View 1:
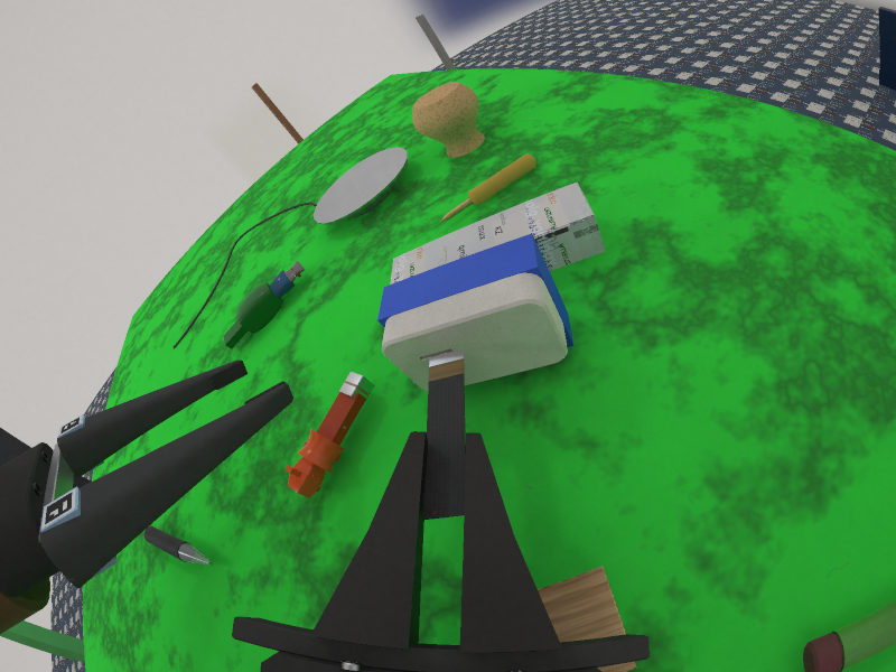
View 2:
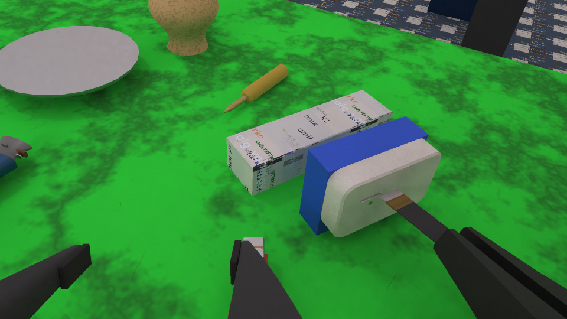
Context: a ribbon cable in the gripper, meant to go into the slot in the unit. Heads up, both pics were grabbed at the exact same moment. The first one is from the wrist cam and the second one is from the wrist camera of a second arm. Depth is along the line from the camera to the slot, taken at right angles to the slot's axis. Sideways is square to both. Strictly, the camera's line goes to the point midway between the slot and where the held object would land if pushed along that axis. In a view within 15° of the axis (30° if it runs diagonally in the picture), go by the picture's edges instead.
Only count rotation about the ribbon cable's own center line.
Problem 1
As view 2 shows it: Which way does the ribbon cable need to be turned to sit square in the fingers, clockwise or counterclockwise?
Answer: Clockwise

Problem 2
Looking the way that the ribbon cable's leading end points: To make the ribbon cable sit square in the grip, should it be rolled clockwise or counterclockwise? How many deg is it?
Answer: Clockwise, 20°

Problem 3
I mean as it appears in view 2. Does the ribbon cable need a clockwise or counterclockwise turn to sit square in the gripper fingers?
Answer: Clockwise

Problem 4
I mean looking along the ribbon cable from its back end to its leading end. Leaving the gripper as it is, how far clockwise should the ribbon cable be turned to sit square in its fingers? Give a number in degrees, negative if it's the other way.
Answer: 20
